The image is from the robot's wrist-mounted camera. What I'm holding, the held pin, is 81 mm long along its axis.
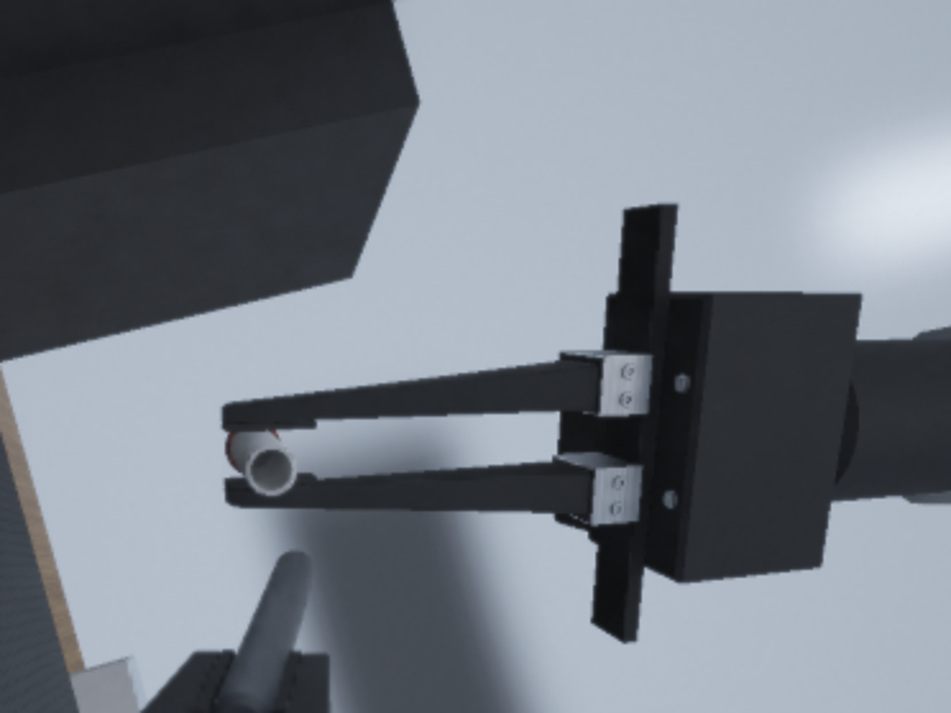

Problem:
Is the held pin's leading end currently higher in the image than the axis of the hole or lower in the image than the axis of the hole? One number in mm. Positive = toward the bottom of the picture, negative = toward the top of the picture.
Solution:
21.9
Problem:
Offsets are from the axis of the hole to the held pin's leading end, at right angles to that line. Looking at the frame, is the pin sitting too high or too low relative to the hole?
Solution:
Too low
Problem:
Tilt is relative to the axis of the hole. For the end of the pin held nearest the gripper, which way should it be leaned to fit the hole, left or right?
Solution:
right
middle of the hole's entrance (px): (271, 470)
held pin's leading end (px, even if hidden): (295, 568)
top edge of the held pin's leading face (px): (295, 554)
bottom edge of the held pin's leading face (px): (296, 582)
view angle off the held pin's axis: 18 degrees
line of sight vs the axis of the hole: 14 degrees
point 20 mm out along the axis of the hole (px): (285, 486)
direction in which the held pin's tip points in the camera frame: [0.05, -0.28, 0.96]
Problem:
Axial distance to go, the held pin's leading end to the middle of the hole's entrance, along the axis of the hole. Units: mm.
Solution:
Hard to tell from nearly end-on: probably 1 to 24 mm. A look from the side would help.
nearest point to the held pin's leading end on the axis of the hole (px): (279, 480)
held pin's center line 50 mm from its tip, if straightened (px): (343, 645)
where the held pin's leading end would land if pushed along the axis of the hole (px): (286, 554)
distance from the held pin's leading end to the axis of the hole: 22.2 mm
